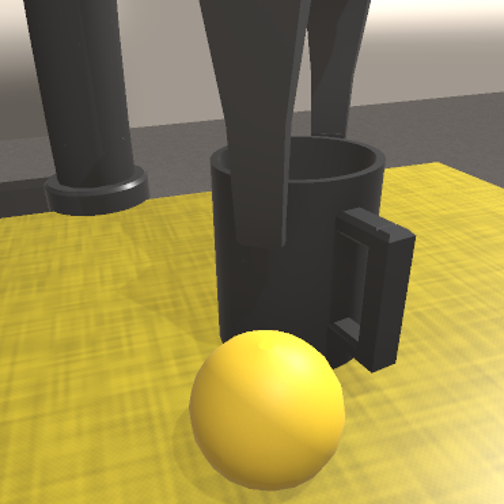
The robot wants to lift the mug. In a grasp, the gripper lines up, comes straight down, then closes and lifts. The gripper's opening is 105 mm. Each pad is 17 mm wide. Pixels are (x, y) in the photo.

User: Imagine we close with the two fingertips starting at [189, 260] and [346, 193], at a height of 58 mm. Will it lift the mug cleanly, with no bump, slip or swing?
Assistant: Yes
